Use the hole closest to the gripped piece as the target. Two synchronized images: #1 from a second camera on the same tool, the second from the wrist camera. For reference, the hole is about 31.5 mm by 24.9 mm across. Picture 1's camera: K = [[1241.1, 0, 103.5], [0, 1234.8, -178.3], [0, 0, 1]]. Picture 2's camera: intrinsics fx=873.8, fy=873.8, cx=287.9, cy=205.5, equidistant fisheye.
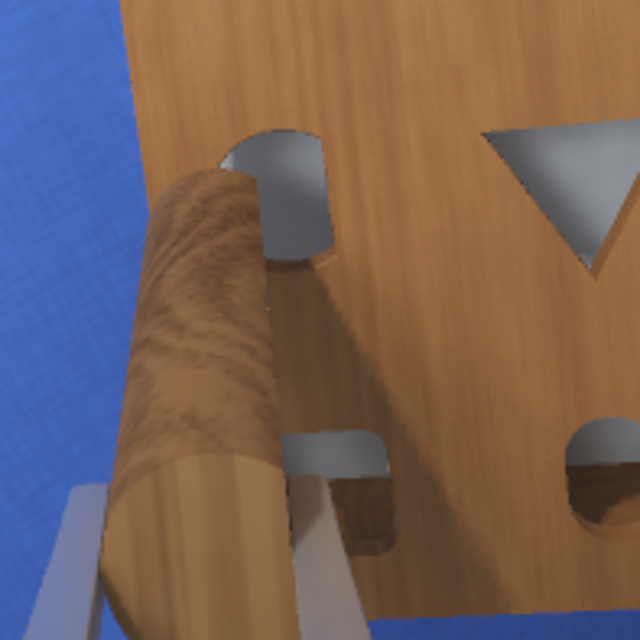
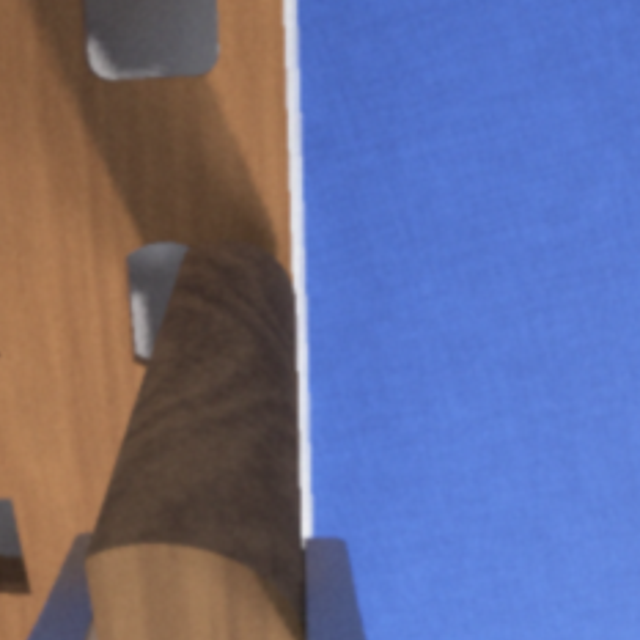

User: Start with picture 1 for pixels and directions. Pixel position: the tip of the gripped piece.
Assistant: x=219, y=240
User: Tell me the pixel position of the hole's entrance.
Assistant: x=285, y=201
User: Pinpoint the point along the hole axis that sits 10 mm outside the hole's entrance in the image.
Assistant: x=287, y=222
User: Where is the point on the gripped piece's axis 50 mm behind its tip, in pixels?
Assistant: x=220, y=359
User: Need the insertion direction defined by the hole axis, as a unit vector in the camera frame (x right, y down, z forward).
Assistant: [0.11, -0.12, 0.99]
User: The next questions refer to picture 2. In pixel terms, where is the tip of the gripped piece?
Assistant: x=227, y=305
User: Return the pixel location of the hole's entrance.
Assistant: x=167, y=309
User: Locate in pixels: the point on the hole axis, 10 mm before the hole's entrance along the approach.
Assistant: x=163, y=324
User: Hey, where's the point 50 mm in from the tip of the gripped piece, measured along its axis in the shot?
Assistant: x=208, y=419
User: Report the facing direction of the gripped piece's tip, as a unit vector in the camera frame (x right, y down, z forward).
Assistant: [0.00, -0.28, 0.96]
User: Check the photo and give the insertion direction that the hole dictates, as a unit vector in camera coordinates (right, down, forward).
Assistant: [-0.03, -0.22, 0.97]
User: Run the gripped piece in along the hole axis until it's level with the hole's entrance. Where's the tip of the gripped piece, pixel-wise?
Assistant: x=228, y=293
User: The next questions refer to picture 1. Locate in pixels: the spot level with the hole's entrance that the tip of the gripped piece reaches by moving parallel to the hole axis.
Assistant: x=220, y=222
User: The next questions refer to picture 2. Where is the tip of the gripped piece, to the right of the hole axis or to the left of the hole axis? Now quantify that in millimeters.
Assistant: right, 13.0 mm
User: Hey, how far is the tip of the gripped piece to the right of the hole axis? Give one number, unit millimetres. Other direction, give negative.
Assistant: 13.0
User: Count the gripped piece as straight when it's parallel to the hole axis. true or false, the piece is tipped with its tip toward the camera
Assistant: true
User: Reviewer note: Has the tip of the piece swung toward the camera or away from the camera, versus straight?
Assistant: The tip has swung 3° toward the camera.
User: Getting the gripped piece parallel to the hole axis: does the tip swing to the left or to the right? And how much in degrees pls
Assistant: left, 1°
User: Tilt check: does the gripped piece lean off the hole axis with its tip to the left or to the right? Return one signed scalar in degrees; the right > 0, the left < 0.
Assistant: 1
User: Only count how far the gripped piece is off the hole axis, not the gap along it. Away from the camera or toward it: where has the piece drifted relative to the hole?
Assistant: Toward it
